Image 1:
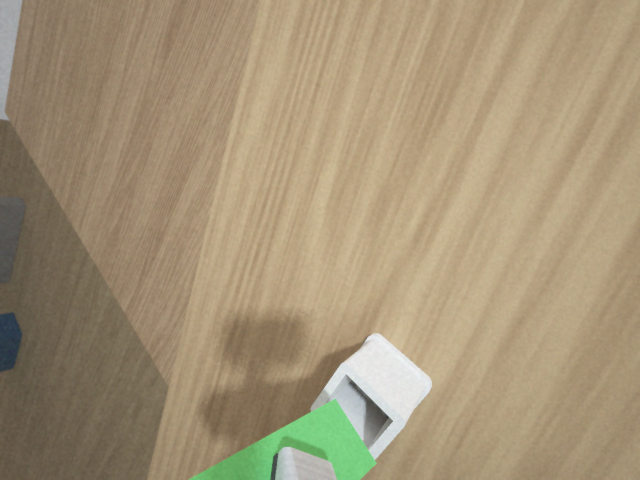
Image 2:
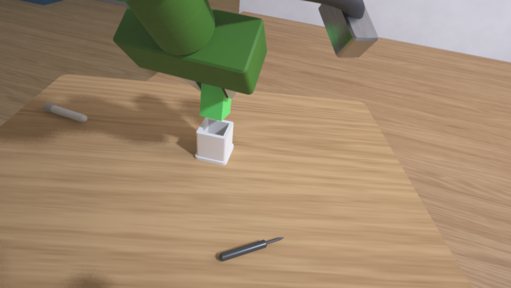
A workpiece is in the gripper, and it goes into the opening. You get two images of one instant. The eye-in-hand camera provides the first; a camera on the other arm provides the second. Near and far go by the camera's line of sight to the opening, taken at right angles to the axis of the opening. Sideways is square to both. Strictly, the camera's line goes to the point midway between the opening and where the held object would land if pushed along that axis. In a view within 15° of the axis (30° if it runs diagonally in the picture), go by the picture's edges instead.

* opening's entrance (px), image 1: [353, 415]
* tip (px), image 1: [336, 445]
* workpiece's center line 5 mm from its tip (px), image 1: [328, 451]
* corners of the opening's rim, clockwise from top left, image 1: [346, 373], [393, 421], [361, 458], [319, 411]
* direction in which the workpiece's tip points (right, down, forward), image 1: [0.64, 0.05, 0.76]
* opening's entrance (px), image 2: [215, 127]
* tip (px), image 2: [215, 114]
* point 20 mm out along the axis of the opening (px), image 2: [215, 111]
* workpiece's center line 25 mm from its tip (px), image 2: [216, 92]
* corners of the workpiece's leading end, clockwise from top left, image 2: [199, 115], [209, 108], [229, 113], [221, 121]
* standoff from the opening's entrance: 18 mm
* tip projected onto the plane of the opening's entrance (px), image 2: [214, 128]
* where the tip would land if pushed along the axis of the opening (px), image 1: [357, 420]
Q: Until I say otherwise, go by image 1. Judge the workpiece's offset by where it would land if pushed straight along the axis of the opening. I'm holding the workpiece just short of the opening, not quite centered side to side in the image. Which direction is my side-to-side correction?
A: Leftward.
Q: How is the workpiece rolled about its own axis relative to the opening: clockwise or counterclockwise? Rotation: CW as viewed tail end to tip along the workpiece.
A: clockwise
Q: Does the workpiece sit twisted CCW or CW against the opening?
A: It sits twisted 7° CW.
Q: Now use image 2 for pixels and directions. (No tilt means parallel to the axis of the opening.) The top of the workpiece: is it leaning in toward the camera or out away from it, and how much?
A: Out away from the camera, 9 degrees
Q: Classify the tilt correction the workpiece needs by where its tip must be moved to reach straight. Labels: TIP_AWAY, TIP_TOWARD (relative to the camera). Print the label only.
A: TIP_AWAY
